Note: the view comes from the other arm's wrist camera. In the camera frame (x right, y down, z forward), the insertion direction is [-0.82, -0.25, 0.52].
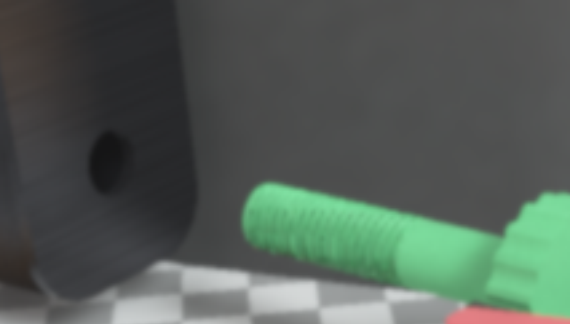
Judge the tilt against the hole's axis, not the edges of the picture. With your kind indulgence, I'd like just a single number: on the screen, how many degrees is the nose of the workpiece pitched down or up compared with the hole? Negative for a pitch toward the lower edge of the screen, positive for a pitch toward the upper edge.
+2°
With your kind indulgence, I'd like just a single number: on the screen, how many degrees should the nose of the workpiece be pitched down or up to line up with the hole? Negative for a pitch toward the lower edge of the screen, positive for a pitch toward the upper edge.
-2°
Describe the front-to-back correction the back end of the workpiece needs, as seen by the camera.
Leaning away from the camera
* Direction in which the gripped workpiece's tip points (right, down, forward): [-0.76, -0.29, 0.58]
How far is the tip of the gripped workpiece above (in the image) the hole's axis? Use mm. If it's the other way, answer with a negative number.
-3.4
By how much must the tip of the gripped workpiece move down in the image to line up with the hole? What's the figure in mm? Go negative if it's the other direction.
-3.4
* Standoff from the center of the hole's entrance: 31.6 mm
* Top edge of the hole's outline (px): [116, 129]
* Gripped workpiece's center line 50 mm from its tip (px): [543, 285]
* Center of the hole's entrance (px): [111, 163]
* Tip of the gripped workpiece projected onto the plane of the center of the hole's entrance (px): [109, 184]
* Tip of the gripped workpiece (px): [264, 216]
